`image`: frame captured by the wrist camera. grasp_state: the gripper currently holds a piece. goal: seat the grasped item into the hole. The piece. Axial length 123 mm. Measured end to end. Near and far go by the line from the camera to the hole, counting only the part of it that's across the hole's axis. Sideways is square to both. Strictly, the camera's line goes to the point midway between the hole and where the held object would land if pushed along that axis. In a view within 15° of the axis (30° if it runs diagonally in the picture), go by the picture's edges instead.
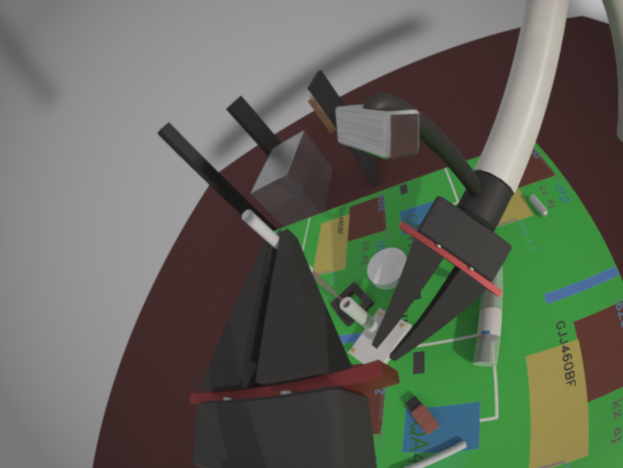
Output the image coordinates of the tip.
[345, 302]
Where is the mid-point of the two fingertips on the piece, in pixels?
[280, 238]
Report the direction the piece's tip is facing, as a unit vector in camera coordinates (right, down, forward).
[0.57, 0.59, 0.57]
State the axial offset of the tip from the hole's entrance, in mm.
3.5
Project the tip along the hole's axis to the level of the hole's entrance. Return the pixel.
[346, 303]
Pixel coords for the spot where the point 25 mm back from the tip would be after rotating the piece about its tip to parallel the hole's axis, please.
[330, 289]
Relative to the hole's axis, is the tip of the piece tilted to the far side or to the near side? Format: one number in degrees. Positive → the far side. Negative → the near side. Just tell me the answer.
0
